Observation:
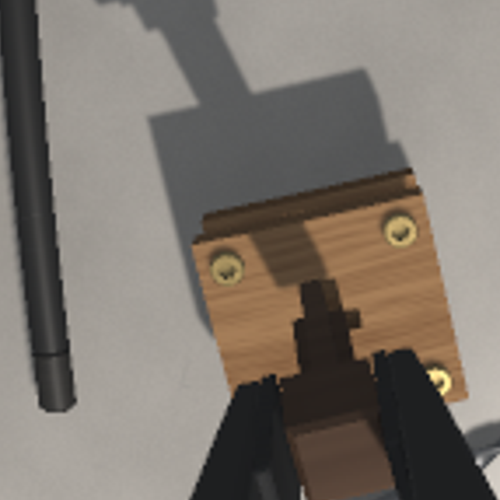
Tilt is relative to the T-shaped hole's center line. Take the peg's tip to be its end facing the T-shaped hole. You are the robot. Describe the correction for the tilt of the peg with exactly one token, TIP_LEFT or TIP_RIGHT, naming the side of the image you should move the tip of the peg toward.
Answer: TIP_RIGHT

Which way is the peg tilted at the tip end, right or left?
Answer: Left

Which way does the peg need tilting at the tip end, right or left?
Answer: Right

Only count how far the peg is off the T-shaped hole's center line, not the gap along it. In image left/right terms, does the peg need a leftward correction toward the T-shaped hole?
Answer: No

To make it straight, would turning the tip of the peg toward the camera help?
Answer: No

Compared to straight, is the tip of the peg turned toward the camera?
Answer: Yes

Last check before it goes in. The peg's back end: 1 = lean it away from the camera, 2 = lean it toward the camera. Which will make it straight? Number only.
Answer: 2

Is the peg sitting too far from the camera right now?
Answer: No
